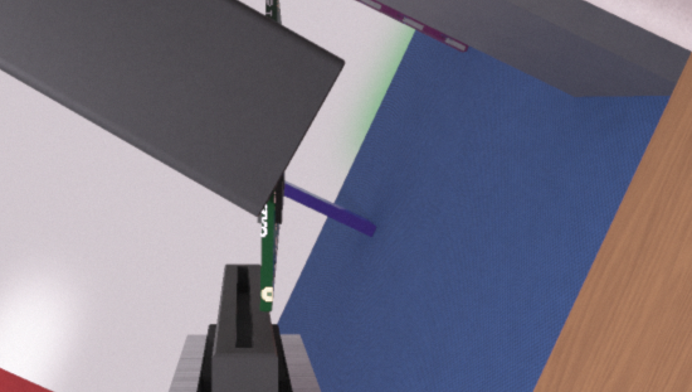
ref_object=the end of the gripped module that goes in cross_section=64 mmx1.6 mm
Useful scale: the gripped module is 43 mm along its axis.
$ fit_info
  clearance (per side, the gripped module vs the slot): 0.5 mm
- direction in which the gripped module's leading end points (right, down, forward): [-0.02, 1.00, 0.00]
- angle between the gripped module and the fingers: 61 deg
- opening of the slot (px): (243, 296)
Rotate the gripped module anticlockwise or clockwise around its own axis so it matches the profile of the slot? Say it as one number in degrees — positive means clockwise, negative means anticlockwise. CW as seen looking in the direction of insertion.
-4
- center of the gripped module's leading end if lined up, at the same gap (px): (243, 257)
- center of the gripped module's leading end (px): (272, 259)
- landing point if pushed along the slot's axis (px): (272, 299)
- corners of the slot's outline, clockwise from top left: (237, 266), (248, 266), (254, 347), (235, 347)
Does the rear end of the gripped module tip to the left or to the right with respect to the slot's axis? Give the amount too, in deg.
1 deg right
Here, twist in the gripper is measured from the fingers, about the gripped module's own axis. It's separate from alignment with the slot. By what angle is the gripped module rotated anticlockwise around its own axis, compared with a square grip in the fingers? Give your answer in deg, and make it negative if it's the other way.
-4
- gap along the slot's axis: 7 mm
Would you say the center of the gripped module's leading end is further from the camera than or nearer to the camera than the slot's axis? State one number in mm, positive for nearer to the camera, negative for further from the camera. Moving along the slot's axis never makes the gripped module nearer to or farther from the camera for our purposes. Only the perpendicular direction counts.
3
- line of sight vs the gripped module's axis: 78 deg
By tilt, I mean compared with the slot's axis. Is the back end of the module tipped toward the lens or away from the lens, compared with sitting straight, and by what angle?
Toward the lens, 3°
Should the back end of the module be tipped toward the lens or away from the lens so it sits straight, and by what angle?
Away from the lens, 3°
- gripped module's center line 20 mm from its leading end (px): (274, 146)
